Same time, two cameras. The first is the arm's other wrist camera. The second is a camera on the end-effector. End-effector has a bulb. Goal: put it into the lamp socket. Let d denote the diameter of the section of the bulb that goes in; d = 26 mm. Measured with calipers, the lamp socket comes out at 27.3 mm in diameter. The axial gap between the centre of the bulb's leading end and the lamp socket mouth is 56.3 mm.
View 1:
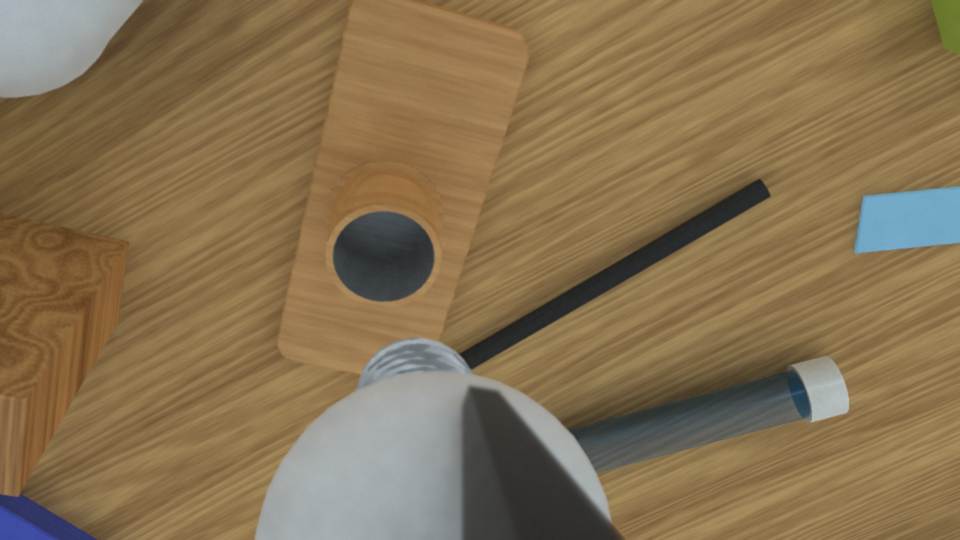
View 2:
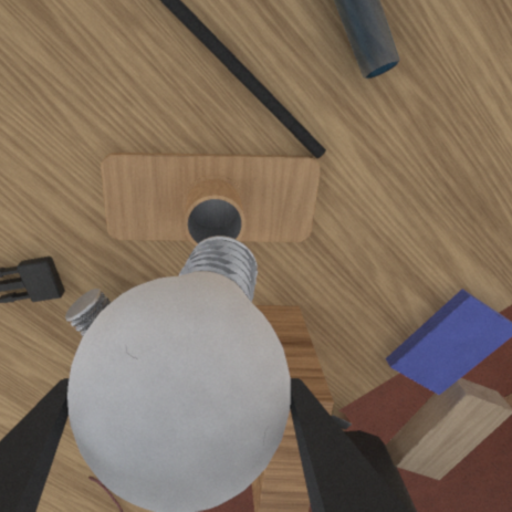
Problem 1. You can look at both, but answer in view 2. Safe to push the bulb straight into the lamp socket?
No. Tilt the bulb's rear end 13° right, pivoting on its leading end. Move the bulb 3 mm left and 8 mm away from the camera. Then slide it straight in.
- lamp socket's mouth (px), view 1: (384, 257)
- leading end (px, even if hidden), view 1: (416, 392)
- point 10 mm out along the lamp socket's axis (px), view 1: (383, 275)
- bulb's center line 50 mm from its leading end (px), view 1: (432, 521)
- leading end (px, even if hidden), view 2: (223, 265)
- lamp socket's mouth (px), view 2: (214, 224)
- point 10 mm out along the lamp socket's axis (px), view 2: (215, 232)
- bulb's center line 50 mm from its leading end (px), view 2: (188, 362)
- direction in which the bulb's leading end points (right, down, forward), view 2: [0.22, -0.45, 0.87]
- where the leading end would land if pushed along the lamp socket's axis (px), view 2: (218, 209)
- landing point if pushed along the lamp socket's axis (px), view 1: (411, 269)

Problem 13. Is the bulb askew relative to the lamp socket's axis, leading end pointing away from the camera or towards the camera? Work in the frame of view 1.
away

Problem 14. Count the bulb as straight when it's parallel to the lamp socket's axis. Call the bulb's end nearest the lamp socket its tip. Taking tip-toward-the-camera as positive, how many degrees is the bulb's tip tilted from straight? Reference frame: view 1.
-12 degrees

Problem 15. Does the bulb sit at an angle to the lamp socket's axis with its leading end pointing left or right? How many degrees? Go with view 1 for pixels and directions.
left, 2°

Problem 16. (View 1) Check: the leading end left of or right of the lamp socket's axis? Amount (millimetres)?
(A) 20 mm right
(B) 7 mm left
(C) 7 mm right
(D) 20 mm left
C
